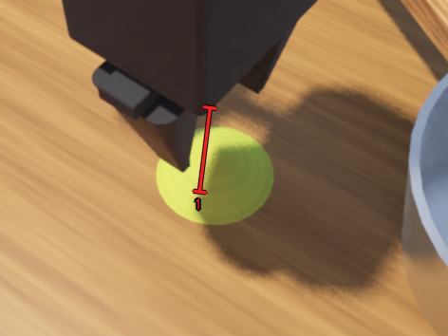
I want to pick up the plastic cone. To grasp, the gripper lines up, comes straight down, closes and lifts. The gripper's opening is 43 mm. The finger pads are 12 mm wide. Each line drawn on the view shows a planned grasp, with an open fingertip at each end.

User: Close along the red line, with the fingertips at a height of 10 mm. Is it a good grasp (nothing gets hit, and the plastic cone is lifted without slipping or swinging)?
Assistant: No
